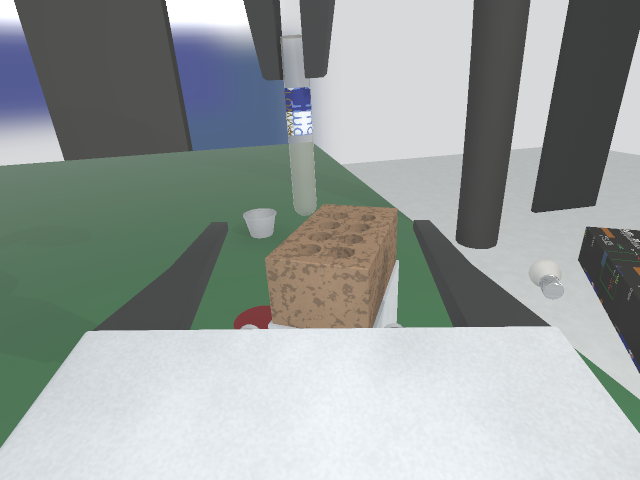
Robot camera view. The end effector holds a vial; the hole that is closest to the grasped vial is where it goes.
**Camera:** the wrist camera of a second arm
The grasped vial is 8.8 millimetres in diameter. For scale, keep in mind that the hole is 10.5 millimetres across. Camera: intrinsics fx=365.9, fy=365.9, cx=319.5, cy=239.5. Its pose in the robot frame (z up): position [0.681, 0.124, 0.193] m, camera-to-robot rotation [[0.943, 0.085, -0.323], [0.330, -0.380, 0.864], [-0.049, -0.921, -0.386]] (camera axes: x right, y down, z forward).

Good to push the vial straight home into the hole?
Yes. It's lined up and straight, so push it straight in.
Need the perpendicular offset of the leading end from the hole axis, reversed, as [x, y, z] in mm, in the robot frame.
[0.1, 0.0, 0.0]
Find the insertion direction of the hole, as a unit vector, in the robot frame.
[0.00, 0.00, -1.00]
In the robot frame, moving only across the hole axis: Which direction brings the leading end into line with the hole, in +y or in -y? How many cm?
0.00 cm
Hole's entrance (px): (308, 249)
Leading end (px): (305, 215)
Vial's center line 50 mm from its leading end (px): (296, 73)
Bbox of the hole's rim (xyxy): [295, 244, 321, 254]
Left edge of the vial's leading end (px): (300, 215)
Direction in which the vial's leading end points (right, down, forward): [0.05, 0.92, 0.39]
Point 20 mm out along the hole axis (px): (305, 201)
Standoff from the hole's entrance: 1.45 cm
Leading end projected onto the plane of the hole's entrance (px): (308, 249)
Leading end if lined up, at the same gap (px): (305, 215)
